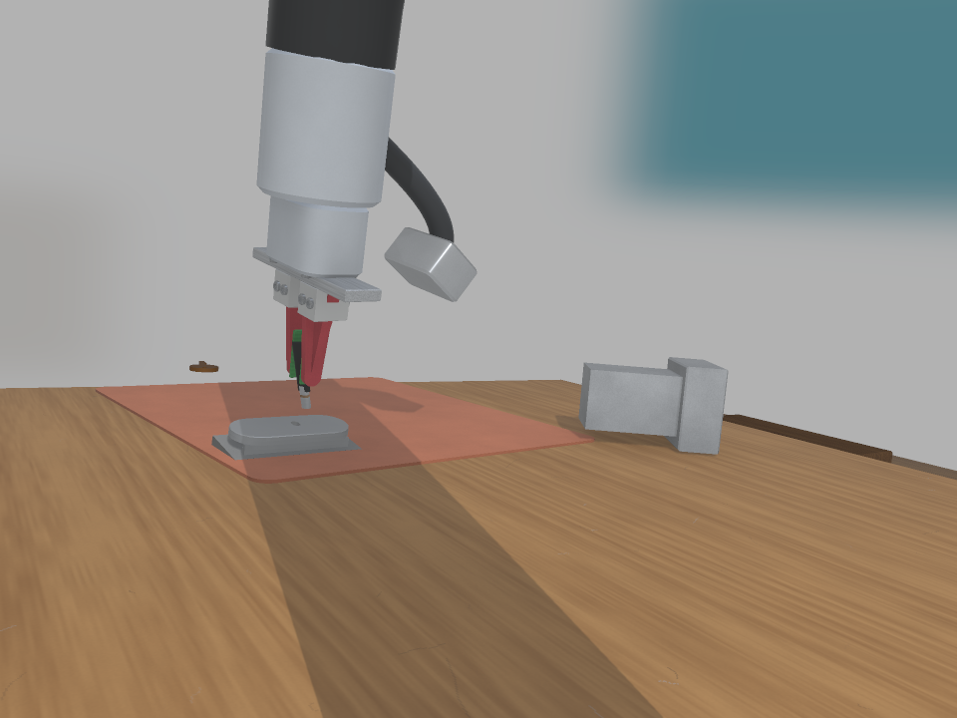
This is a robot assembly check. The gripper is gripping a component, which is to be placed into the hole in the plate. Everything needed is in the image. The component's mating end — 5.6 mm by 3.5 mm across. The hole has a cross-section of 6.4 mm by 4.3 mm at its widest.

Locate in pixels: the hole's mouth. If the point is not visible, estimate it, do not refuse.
[295, 423]
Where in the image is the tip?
[306, 407]
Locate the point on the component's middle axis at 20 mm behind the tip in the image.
[301, 372]
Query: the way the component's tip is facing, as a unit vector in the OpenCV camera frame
[0.06, 0.95, 0.29]
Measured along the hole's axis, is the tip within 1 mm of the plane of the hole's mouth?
No
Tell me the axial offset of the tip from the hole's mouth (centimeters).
0.82
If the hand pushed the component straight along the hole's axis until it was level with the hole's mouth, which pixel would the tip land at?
[304, 421]
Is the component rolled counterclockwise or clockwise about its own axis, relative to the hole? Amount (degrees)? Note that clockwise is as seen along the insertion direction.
Can't tell exactly from this view: probably between 10° counterclockwise and 54° counterclockwise. A closer look or another angle would help.
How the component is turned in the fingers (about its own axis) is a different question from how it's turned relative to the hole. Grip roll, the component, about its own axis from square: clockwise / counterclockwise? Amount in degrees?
Hard to tell from this view: probably between 7° counterclockwise and 51° counterclockwise. A closer look or another angle would help.
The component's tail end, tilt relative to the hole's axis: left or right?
Left
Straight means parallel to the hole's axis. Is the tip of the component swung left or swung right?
It's swung right.
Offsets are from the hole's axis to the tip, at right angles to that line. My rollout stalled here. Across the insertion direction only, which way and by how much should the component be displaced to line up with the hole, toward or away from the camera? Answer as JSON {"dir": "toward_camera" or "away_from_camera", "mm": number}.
{"dir": "toward_camera", "mm": 4.0}
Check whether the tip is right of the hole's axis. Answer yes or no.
Yes
